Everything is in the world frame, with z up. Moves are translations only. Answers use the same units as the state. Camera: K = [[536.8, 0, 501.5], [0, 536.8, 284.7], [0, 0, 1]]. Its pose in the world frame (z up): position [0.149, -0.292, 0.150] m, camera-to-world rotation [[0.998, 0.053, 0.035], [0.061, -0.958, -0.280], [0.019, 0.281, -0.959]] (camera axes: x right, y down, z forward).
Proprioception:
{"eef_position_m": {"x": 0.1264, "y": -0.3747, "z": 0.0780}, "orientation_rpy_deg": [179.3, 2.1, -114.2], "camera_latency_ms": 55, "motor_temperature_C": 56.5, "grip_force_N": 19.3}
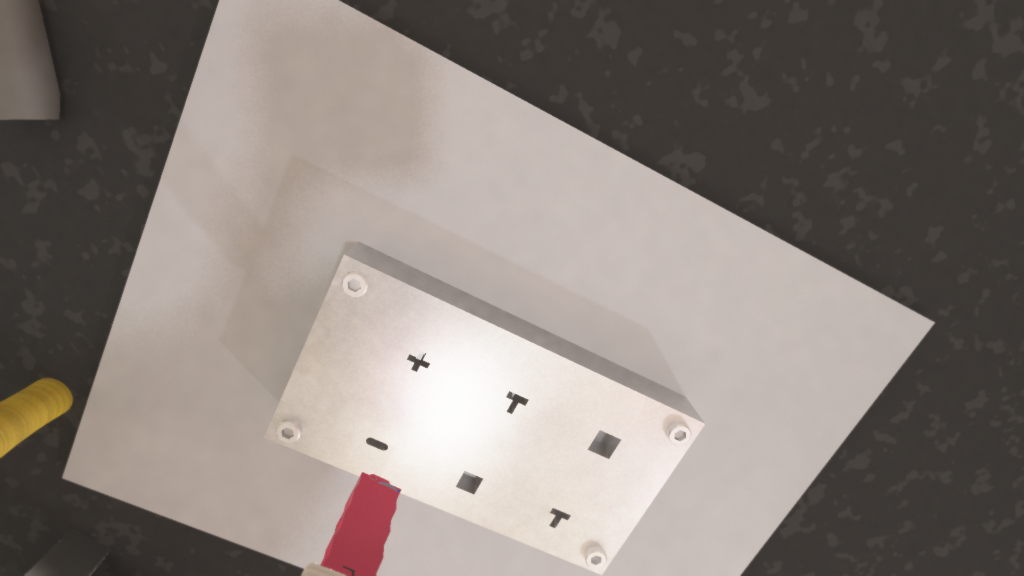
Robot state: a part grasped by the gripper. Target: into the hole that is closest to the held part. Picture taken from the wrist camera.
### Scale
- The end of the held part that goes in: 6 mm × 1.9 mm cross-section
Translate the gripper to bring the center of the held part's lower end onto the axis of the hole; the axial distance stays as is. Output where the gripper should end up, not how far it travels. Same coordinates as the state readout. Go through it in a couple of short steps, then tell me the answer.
Now at {"x": 0.1264, "y": -0.3747, "z": 0.0780}
Move by {"x": -0.0030, "y": 0.0027, "z": 0.0000}
x: 0.1264 - 0.0030 = 0.1234
y: -0.3747 + 0.0027 = -0.3720
z: 0.0780 + 0.0000 = 0.0780
=> {"x": 0.1234, "y": -0.3720, "z": 0.0780}
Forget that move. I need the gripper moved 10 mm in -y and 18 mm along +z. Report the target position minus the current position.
{"x": 0.0000, "y": -0.0100, "z": 0.0180}
